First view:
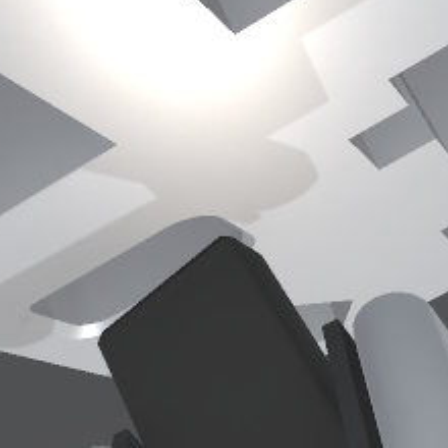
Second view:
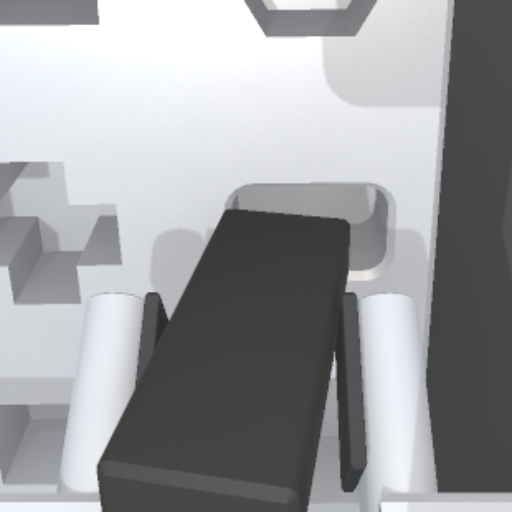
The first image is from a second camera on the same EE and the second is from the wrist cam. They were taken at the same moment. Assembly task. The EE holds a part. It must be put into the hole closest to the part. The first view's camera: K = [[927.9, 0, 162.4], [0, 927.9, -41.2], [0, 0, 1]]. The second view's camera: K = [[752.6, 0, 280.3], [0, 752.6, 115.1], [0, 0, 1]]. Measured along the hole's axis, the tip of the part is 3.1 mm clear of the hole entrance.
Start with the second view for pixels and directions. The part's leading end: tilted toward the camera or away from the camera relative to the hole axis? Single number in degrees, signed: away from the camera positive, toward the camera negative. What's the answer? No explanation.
-1
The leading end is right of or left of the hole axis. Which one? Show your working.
Leading end at (286, 240), hole at (310, 233)
Gap along the axis ≈ 3.1 mm
Pushed straight in, it lands at (286, 229)
Its miss has a component of 23.4 px left
Scale that way ≈ 6.4 px/mm
Offset = 23.4 / 6.4 = 3.7 mm
=> Left
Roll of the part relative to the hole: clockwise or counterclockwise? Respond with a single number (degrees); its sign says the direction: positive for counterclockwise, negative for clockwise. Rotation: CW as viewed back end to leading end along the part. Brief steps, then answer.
Across its leading end, its midline runs from (230, 234) to (344, 245)
Matched to the hole, that would run from (230, 235) to (344, 245)
So it's rolled about 1° clockwise
=> -1
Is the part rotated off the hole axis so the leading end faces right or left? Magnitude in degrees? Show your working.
Leading end at (286, 240)
30 mm back along its center line: (242, 377)
If it were straight, that would be at (288, 376)
The difference has a component of 46.7 px left
At about 8.64 px/mm, that's 46.7 / 8.64 = 5.4 mm
Its back end leans asin(5.4 / 30) = 10° that way, so its leading end points right
=> Right, 10 degrees
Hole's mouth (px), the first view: (141, 281)
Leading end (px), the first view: (178, 292)
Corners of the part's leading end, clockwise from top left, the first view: (100, 333), (221, 234), (252, 253), (138, 346)
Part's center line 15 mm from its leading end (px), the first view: (244, 414)
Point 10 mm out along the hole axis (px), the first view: (167, 366)
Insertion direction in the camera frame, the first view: [-0.31, -0.71, 0.63]
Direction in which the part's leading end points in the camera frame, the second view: [0.18, -0.38, 0.91]
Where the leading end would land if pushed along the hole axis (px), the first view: (169, 267)
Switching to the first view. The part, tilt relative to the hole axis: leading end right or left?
Left
